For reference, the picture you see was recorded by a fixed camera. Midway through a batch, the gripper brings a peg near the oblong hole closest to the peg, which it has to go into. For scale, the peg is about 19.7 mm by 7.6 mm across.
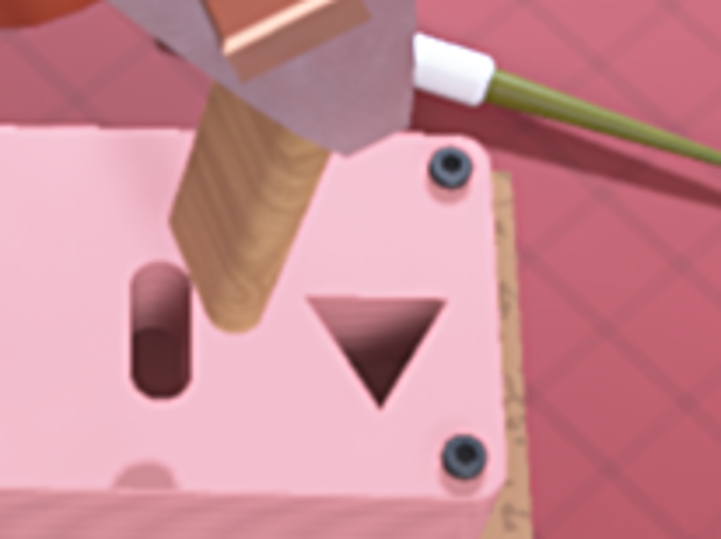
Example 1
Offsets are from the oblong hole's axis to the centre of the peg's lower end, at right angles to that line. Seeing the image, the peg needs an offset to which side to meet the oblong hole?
The left
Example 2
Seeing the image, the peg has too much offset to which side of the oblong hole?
The right
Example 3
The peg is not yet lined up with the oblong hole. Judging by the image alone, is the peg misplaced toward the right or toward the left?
Toward the right
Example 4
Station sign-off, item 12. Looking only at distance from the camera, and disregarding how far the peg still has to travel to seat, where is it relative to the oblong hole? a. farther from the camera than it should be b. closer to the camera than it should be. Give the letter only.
a
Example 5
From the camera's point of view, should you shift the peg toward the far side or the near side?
The near side
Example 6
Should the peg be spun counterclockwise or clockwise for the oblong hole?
Clockwise
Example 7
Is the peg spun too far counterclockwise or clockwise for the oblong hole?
Counterclockwise
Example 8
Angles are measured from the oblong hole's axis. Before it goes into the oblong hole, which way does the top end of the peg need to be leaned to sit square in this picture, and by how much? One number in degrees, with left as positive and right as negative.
5.3°
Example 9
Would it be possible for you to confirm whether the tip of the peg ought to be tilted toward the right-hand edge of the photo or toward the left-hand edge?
It ought to be tilted toward the right-hand edge.
